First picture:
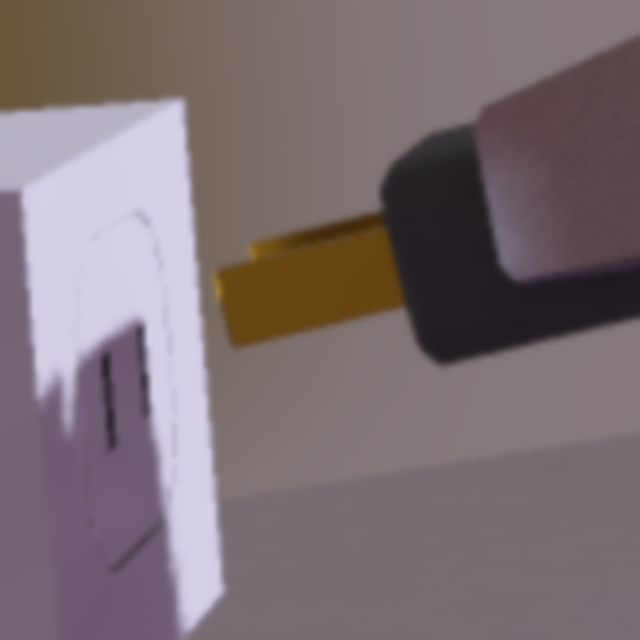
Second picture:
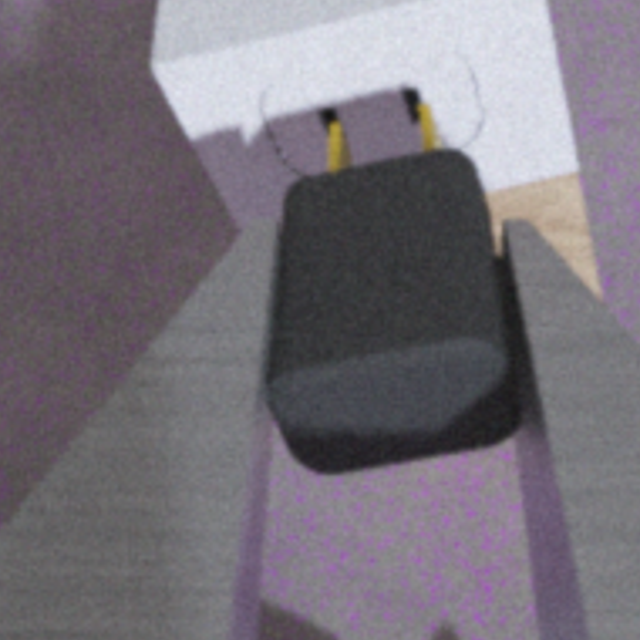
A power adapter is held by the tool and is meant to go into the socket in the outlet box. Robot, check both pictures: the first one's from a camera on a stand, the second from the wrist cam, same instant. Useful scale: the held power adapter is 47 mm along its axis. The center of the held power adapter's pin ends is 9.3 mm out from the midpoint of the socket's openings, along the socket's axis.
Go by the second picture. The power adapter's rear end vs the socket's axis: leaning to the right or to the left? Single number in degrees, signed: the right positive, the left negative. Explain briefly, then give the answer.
Tip at (385, 129)
30 mm back along its center line: (391, 292)
If it were straight, that would be at (408, 318)
The difference has a component of 14.6 px to the left
At about 8.74 px/mm, that's 14.6 / 8.74 = 1.7 mm
Its rear end leans asin(1.7 / 30) = 3° that way, so its tip points to the right
Final answer: -3
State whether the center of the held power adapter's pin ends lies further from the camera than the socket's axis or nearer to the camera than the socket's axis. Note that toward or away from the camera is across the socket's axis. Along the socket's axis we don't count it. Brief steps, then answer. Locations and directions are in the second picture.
The second picture: tip at (385, 129), socket at (373, 115)
The first picture: tip at (240, 295), socket at (127, 386)
Let g be the gap along the axis, d the offset away from the second picture's camera, and s the offset to the right in the second picture
s ≈ 1.5 mm
In the second picture it looks 2.1 mm out along the axis: 0.72 g + 0.7 d = 2.1
In the first picture it looks -6.5 mm across the axis (down is positive): 1.0 d = -6.5
Solving: g = 9.2 mm, d = -6.5 mm
Final answer: nearer
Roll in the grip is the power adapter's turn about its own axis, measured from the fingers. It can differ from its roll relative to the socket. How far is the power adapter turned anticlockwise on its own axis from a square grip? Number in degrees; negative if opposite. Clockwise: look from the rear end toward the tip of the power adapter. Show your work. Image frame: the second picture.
Across its tip, its midline runs from (336, 140) to (435, 118)
Square in the fingers, that would run from (334, 129) to (437, 129)
So it's rolled about 16° anticlockwise
Final answer: +16
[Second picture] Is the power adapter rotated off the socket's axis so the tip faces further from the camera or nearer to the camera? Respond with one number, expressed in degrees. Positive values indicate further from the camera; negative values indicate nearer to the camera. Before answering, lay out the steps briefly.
Tip at (385, 129)
30 mm back along its center line: (391, 292)
If it were straight, that would be at (408, 318)
The difference has a component of 24.7 px nearer to the camera
At about 5.12 px/mm, that's 24.7 / 5.12 = 4.8 mm
Its rear end leans asin(4.8 / 30) = 9° that way, so its tip points further from the camera
Final answer: +9
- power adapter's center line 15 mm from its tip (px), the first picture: (417, 251)
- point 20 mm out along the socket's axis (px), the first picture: (372, 369)
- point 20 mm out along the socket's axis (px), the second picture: (385, 222)
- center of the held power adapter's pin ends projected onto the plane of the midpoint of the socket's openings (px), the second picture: (379, 82)
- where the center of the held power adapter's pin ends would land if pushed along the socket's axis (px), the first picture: (128, 303)
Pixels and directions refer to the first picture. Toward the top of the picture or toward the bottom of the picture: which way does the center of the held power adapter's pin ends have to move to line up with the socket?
down
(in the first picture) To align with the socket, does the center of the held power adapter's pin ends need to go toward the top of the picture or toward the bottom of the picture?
down
